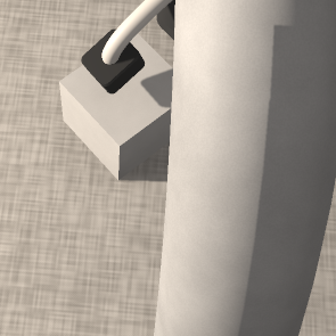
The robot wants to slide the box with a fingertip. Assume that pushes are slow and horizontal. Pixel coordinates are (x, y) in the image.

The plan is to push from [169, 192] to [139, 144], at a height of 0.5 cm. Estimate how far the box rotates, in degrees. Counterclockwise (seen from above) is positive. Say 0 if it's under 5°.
0
